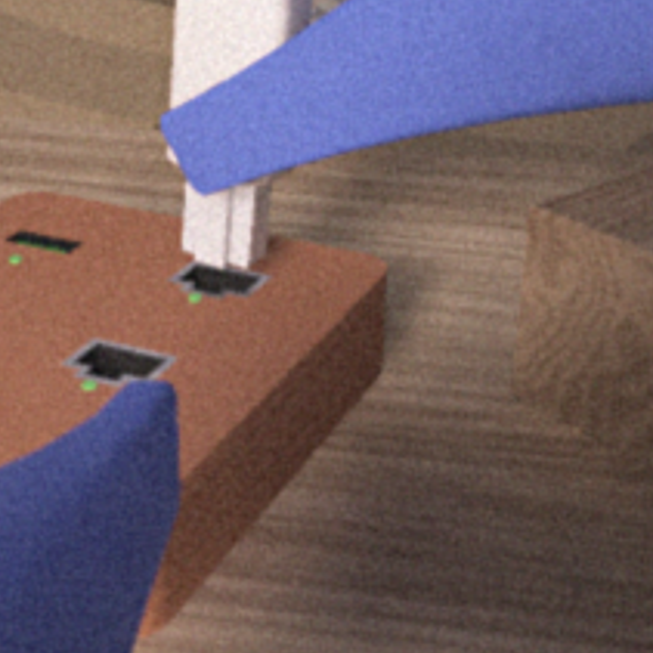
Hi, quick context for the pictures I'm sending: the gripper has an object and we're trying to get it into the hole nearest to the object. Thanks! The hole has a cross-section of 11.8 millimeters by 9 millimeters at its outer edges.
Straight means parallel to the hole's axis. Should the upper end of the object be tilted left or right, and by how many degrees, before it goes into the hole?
Left, 5 degrees
